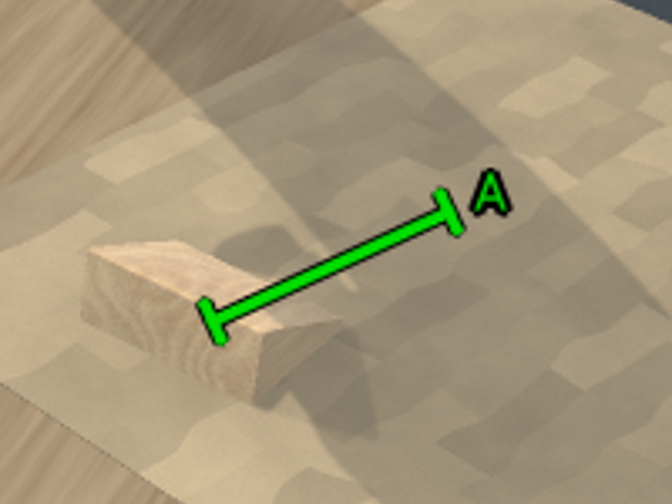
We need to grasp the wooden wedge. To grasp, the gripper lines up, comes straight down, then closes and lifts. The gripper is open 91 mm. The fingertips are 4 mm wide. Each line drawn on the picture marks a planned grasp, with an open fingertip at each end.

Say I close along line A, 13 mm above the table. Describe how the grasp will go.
A finger hits the wooden wedge on the way in.
